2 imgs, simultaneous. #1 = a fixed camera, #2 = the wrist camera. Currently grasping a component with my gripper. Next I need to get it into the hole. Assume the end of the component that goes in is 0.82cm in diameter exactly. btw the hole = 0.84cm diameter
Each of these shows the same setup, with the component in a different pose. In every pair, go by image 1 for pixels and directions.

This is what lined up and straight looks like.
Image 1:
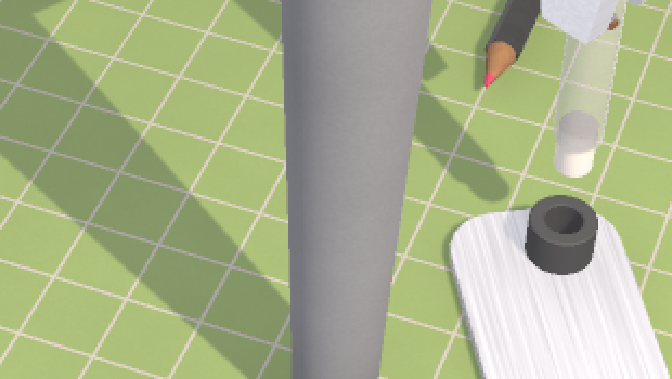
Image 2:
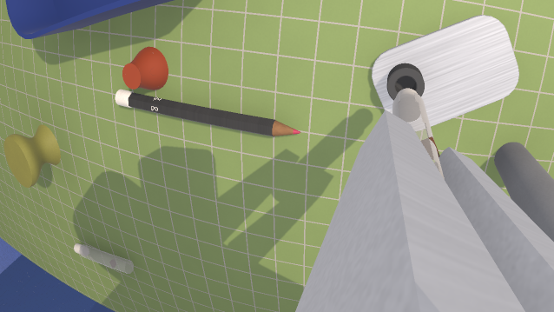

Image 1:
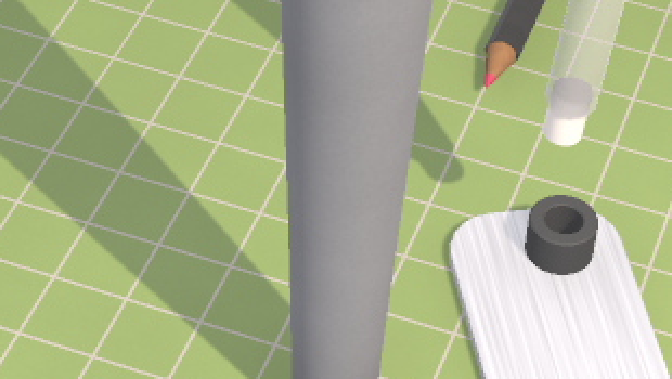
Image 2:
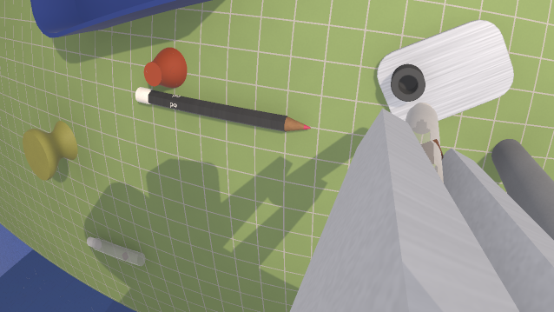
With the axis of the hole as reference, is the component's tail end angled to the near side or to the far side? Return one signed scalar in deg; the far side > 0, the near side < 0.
4

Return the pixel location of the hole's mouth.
[563, 218]

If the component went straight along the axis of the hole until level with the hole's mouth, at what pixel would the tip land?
[546, 231]

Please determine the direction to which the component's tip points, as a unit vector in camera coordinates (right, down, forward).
[-0.14, 0.74, 0.66]

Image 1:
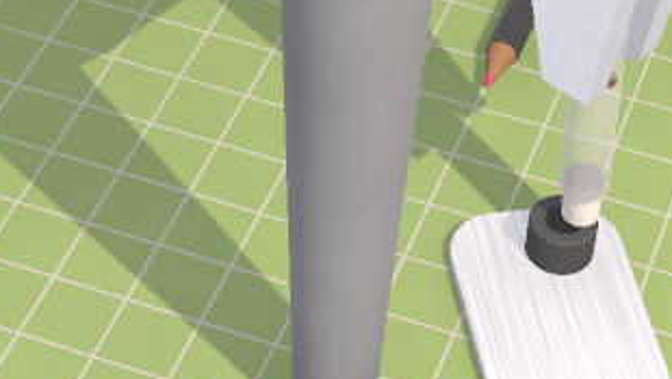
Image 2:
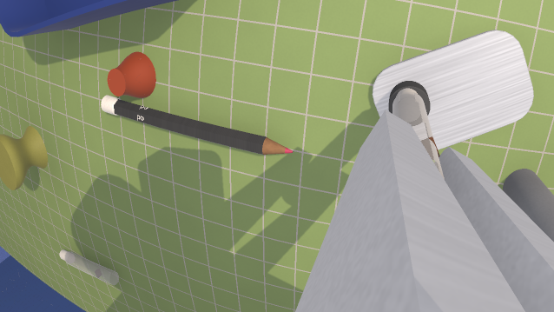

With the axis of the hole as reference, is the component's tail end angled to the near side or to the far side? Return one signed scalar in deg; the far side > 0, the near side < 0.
-1

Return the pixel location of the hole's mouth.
[563, 218]

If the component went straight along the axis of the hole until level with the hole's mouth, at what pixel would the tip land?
[579, 218]

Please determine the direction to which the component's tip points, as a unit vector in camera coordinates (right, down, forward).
[0.00, 0.70, 0.72]

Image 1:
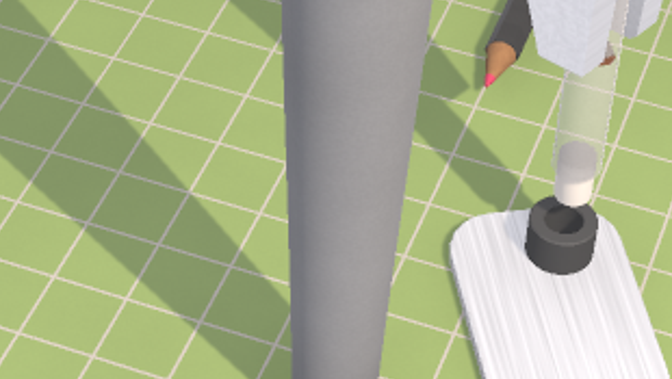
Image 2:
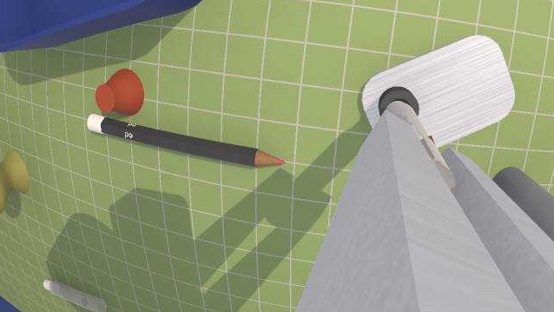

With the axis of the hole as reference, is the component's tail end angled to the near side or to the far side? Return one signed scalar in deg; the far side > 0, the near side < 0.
-1

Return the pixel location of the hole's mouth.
[563, 218]

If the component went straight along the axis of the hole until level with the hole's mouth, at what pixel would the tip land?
[568, 215]

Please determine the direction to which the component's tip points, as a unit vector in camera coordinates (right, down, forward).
[-0.03, 0.70, 0.71]
